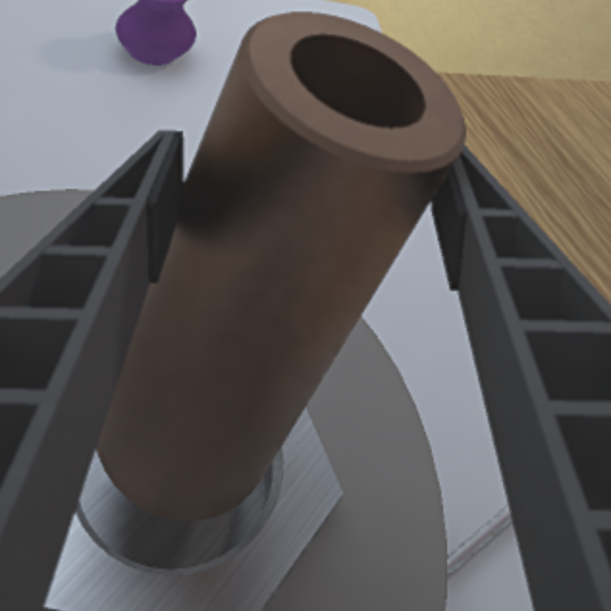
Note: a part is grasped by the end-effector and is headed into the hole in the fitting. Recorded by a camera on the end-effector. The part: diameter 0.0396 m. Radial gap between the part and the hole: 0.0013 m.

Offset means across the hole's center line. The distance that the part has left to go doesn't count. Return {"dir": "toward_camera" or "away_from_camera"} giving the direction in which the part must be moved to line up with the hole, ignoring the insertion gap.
{"dir": "toward_camera"}

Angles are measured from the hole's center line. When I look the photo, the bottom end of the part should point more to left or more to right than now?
right

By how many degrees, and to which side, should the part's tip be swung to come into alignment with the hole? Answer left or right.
8 degrees, right

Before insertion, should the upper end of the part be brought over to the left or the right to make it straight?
left
